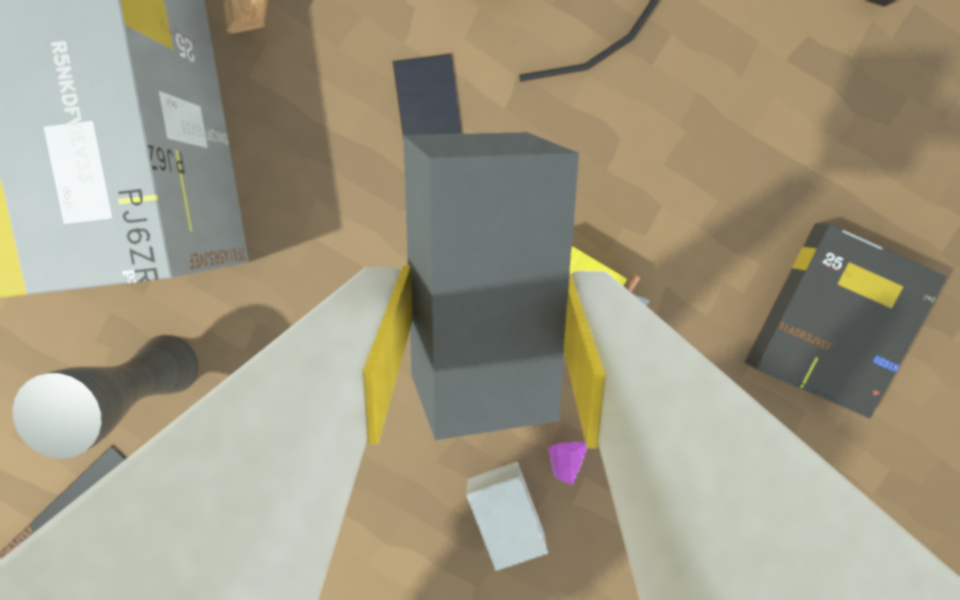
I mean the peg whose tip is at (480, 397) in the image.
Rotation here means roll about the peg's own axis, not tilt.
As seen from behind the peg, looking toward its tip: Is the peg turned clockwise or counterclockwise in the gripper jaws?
counterclockwise

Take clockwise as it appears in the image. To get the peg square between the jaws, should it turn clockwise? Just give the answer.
yes
